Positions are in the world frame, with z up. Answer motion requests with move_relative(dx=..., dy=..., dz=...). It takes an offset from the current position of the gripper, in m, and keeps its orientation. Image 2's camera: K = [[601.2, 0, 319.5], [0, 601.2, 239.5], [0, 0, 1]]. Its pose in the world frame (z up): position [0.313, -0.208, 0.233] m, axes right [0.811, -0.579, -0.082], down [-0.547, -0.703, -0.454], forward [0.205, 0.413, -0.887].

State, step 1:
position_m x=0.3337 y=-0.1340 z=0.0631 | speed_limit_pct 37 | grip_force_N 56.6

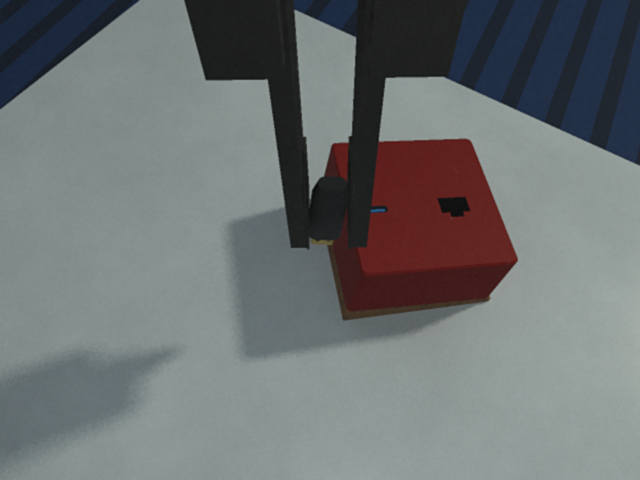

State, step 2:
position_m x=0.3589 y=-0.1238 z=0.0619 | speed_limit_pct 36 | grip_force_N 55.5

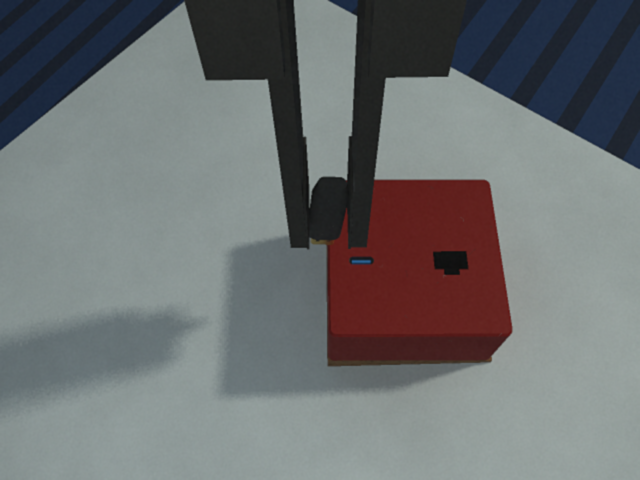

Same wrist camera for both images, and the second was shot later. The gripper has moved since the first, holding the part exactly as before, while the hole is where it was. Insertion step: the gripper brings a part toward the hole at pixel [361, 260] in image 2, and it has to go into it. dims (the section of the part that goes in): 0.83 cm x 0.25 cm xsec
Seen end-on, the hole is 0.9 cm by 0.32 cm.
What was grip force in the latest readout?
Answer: 55.5 N

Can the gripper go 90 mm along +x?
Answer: move_relative(dx=0.0900, dy=0.0000, dz=0.0000)

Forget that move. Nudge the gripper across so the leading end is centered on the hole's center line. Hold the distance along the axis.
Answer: move_relative(dx=0.0092, dy=-0.0113, dz=-0.0011)
